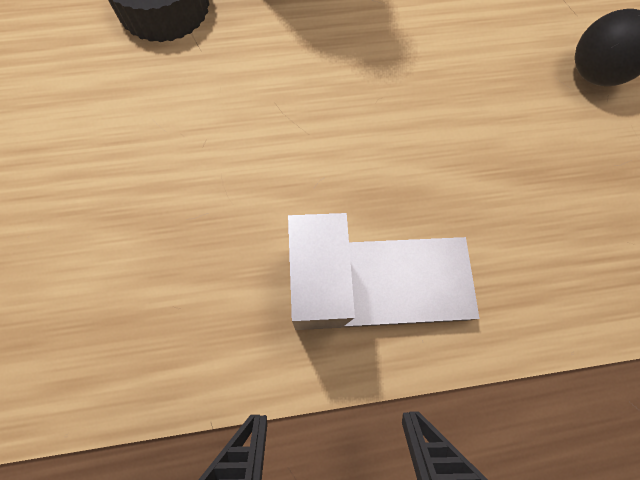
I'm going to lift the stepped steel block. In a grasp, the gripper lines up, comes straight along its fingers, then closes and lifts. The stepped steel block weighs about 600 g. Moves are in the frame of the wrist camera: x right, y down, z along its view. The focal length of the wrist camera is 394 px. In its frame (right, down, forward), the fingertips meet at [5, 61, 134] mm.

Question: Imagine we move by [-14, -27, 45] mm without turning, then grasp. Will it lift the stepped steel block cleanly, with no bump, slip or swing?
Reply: Yes

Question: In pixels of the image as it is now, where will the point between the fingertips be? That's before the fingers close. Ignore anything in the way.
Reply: [300, 314]

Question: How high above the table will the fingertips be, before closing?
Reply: 17 mm

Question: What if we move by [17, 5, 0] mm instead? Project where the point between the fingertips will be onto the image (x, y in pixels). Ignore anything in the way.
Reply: [383, 432]
